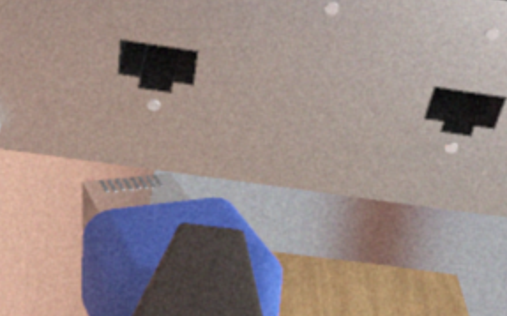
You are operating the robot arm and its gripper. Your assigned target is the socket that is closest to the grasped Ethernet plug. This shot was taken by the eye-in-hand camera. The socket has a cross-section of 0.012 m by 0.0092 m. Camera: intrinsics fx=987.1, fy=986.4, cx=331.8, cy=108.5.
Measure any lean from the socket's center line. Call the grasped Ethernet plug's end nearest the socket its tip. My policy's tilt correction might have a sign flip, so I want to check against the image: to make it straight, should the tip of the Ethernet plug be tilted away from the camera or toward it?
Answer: The tip should be tilted toward the camera.

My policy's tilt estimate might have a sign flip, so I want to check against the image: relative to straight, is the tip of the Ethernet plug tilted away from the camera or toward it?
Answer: The tip is tilted away from the camera.

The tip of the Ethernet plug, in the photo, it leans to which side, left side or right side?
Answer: left

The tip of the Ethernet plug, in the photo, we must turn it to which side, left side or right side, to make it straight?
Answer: right
